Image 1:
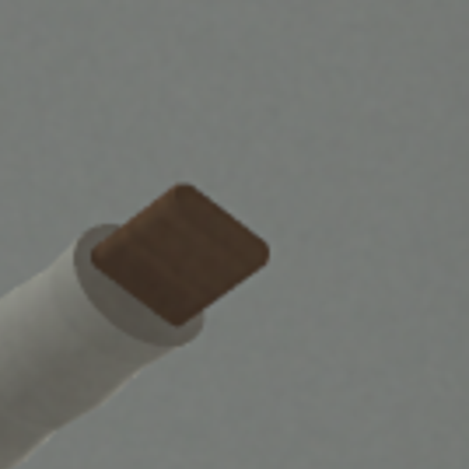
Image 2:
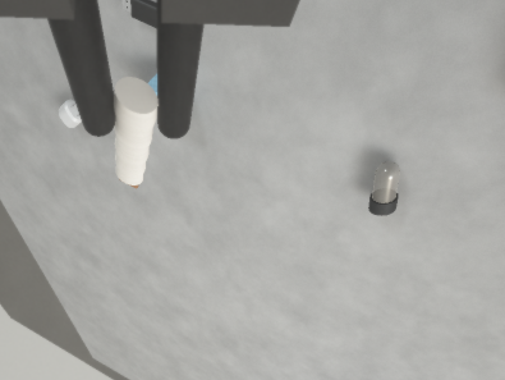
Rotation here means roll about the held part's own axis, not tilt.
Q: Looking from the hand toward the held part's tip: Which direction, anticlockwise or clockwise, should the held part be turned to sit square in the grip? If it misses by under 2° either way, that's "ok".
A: Anticlockwise
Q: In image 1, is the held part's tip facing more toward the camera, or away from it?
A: Toward
